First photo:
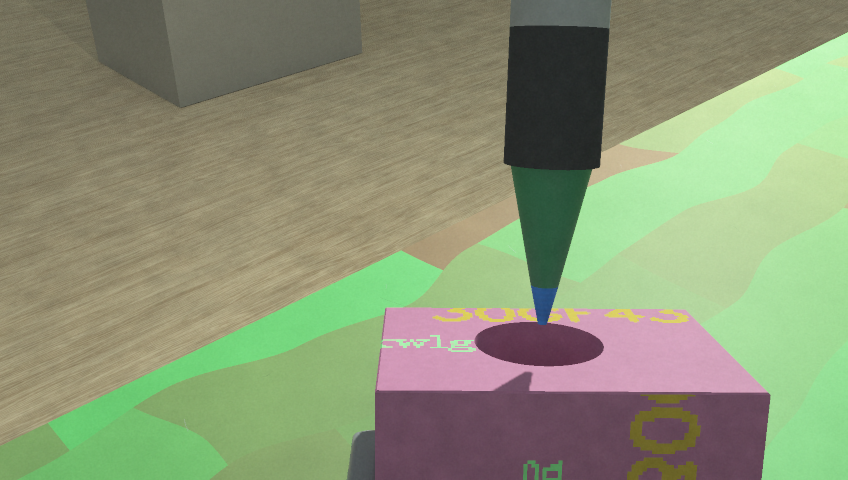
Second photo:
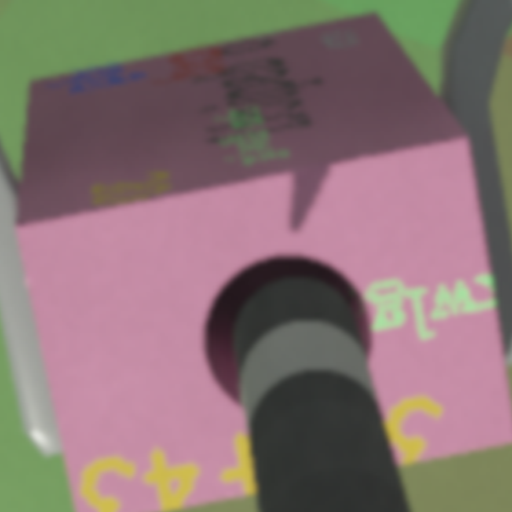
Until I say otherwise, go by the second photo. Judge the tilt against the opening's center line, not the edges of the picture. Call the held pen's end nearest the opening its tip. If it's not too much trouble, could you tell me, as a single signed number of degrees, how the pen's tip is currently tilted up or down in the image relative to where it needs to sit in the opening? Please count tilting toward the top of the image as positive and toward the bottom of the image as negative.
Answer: +1.6°
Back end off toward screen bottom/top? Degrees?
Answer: Toward screen bottom, 1.6°
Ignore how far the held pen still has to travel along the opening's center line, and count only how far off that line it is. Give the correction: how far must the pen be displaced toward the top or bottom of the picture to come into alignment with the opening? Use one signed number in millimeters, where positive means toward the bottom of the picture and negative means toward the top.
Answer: +4.1 mm
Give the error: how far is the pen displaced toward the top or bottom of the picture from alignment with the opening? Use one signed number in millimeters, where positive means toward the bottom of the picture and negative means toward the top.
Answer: -4.1 mm
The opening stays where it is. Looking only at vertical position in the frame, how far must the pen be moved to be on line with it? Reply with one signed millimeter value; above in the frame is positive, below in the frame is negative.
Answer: -4.1 mm
